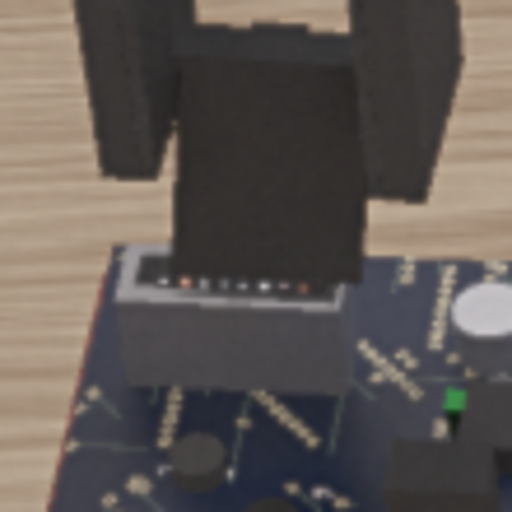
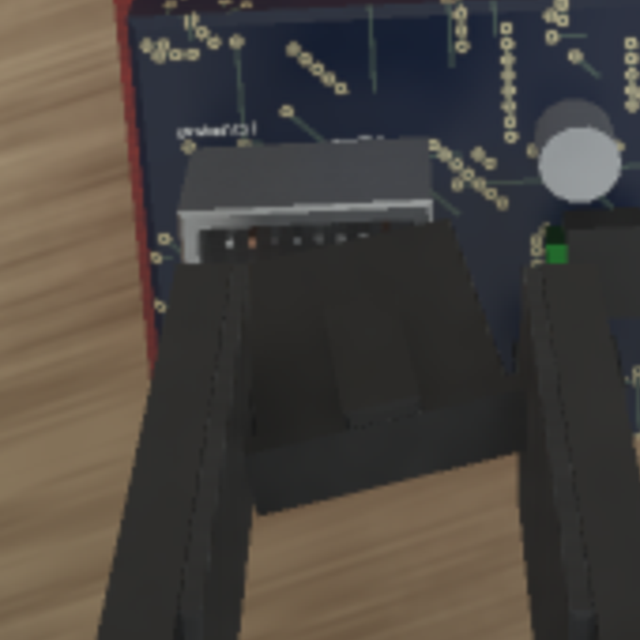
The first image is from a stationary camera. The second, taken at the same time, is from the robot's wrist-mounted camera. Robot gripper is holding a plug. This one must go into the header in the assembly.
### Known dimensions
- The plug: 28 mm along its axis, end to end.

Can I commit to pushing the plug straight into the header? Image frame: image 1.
No. Tilt the plug's rear end 8° to the left, pivoting on its leading end. Twist it 7° clockwise, as seen from its rear end. Shift the plug 3 mm to the left and 1 mm away from the viewer. Then push it straight in.
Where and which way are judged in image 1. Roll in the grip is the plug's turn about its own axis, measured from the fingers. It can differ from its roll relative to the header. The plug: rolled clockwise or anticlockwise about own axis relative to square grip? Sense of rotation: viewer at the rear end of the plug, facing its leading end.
Anticlockwise
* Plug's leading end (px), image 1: (266, 266)
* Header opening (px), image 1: (232, 273)
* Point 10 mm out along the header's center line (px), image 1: (222, 198)
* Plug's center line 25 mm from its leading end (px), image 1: (278, 67)
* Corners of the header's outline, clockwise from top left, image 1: (140, 252), (332, 261), (325, 295), (132, 286)
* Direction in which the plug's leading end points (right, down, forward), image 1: [-0.08, 0.62, 0.78]
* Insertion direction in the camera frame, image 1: [0.05, 0.60, 0.80]
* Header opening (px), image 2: (307, 248)
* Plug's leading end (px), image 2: (348, 263)
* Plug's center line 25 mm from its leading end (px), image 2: (386, 429)
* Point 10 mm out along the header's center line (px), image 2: (301, 313)
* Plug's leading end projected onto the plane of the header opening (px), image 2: (349, 252)
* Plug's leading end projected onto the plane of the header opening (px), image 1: (268, 279)
